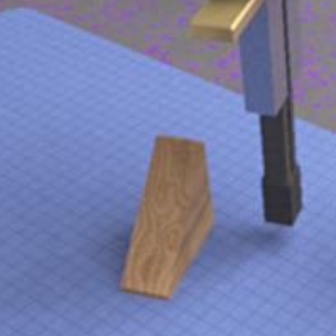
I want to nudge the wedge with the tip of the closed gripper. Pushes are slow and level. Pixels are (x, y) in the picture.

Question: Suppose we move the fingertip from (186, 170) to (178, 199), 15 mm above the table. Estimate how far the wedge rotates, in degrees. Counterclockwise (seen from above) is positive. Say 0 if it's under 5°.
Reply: 0
